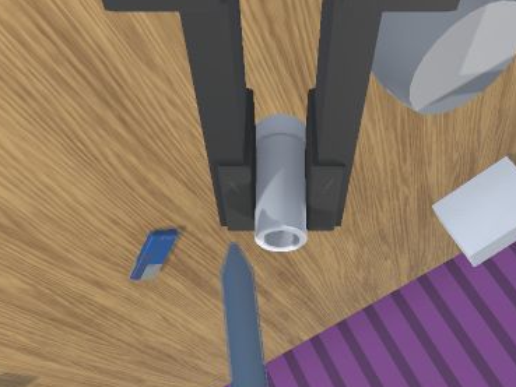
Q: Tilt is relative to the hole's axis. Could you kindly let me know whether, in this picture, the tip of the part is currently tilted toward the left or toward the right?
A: The tip is tilted toward the left.

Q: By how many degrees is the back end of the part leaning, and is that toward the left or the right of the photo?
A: 8°, toward the right.

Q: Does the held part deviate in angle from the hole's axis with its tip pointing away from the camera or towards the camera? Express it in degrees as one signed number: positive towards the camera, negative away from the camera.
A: 8

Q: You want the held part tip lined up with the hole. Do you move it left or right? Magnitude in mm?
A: right, 12 mm

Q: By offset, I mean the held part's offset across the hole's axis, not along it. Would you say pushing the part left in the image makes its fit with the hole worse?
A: Yes

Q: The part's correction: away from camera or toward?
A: Away from the camera.

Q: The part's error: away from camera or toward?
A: Toward the camera.

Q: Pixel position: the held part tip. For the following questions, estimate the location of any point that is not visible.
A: (233, 242)

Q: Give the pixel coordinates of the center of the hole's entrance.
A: (280, 240)

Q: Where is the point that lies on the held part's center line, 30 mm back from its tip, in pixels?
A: (246, 365)

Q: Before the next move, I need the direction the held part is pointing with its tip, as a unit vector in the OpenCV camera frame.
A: [-0.13, -0.93, 0.35]

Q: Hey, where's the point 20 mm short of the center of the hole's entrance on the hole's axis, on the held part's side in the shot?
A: (280, 312)

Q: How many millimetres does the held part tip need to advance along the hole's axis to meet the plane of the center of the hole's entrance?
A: 4 mm

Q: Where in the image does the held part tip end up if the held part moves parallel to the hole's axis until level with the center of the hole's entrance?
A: (234, 228)
